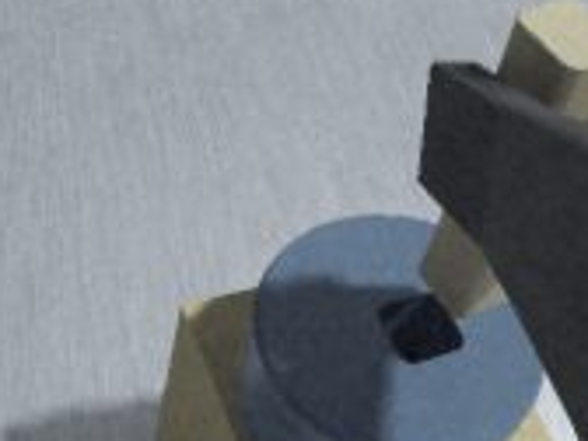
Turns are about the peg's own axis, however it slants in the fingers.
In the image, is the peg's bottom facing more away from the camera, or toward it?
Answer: Away
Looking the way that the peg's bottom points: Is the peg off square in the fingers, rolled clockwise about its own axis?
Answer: No
